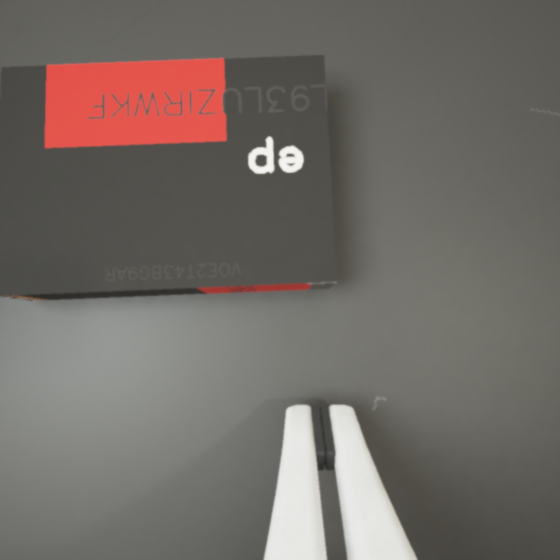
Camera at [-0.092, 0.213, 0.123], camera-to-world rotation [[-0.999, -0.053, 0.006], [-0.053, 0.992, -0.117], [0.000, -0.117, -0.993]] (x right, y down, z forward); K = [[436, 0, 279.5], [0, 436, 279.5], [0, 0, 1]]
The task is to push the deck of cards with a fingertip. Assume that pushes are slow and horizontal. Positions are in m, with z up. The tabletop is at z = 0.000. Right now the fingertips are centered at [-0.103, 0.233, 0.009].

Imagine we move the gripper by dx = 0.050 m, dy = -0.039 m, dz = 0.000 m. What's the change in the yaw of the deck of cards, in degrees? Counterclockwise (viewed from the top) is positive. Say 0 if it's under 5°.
-14
